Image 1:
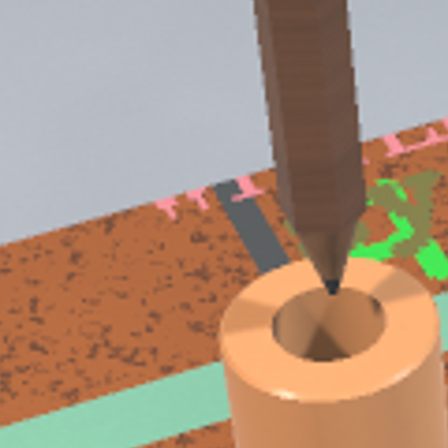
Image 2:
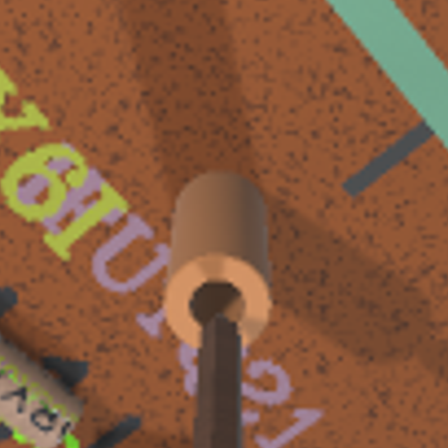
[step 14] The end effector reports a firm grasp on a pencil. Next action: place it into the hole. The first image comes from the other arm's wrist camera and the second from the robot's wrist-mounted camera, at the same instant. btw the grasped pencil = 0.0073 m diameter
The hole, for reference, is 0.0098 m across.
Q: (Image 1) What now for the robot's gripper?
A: It's lined up and straight, so guide it straight in.
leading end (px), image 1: [333, 293]
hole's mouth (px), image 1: [329, 323]
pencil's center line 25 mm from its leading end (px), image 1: [305, 46]
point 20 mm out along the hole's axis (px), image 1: [306, 132]
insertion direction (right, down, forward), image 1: [0.04, 0.73, 0.69]
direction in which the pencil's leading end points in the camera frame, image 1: [0.04, 0.73, 0.69]
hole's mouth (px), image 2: [217, 305]
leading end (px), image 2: [221, 314]
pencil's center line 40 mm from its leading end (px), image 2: [218, 426]
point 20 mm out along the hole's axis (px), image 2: [215, 355]
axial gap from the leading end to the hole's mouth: 3 mm
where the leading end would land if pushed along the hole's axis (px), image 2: [221, 307]
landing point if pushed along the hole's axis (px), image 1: [336, 318]

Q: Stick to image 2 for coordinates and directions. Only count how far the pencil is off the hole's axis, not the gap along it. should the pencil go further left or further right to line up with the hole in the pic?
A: further left

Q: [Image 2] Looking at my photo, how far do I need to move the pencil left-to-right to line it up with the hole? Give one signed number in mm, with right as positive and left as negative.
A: -1 mm
